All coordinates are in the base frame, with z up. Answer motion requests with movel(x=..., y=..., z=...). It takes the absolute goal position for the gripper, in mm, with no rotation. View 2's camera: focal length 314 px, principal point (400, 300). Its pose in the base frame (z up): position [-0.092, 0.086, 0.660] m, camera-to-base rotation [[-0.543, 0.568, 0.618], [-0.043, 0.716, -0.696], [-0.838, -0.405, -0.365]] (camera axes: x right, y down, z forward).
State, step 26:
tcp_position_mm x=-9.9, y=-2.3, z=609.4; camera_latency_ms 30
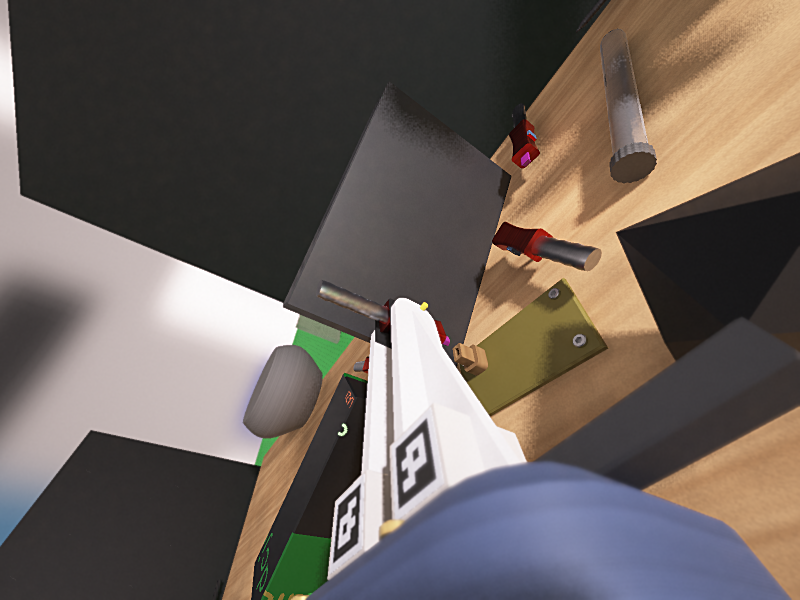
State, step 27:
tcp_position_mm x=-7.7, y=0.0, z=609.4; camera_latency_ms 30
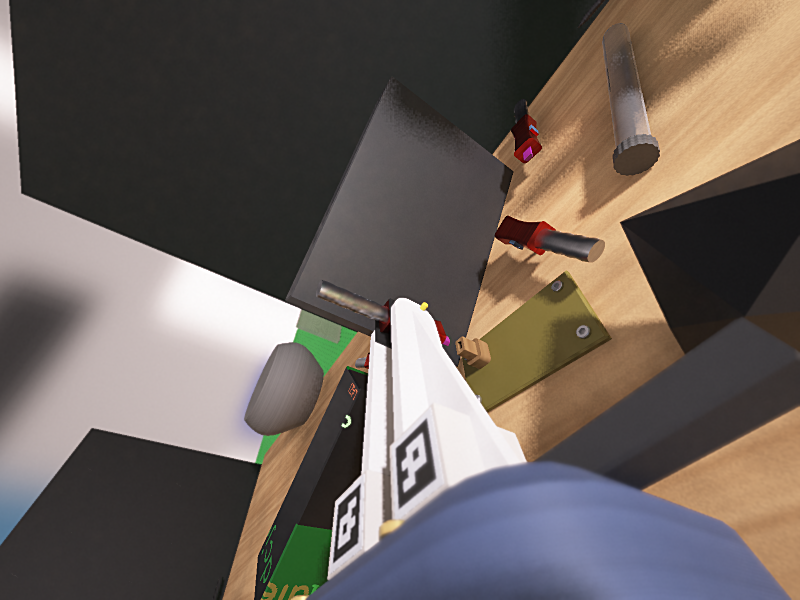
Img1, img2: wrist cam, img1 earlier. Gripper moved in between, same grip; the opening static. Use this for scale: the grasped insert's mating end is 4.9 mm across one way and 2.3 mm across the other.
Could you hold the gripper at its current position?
movel(x=-7.7, y=0.0, z=609.4)
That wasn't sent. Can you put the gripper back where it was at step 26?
movel(x=-9.9, y=-2.3, z=609.4)
